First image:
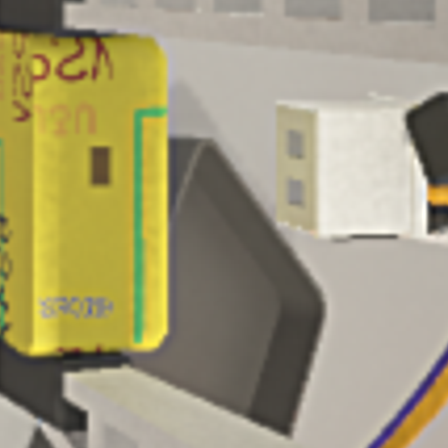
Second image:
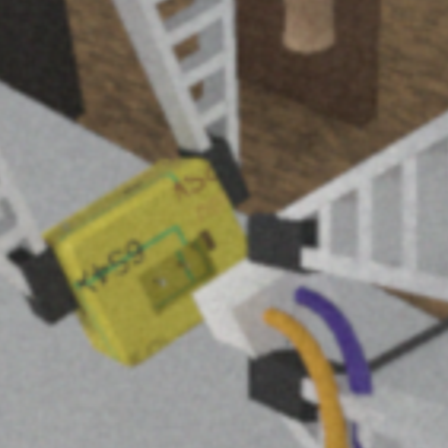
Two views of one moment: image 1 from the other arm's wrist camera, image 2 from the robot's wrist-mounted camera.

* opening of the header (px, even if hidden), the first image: (100, 164)
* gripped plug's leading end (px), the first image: (295, 168)
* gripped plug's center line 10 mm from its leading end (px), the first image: (369, 166)
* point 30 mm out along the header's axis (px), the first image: (328, 158)
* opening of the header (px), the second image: (178, 275)
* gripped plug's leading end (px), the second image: (238, 292)
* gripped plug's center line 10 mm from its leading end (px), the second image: (271, 301)
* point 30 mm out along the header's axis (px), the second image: (261, 298)
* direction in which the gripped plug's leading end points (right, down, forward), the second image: [-0.29, 0.00, 0.96]
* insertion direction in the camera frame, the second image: [-0.28, 0.00, 0.96]
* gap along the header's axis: 24.9 mm
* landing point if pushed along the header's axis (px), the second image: (173, 274)
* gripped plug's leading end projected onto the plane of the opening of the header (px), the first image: (104, 173)
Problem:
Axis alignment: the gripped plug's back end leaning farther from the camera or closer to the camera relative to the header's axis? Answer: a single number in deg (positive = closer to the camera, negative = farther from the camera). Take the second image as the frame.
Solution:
-1
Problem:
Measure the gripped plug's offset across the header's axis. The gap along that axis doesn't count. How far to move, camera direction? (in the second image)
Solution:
1.3 mm away from the camera.
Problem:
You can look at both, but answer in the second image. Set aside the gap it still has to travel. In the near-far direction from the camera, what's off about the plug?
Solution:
It's too near the camera.
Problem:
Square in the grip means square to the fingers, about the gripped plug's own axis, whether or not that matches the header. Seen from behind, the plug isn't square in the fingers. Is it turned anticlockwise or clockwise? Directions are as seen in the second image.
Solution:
anticlockwise
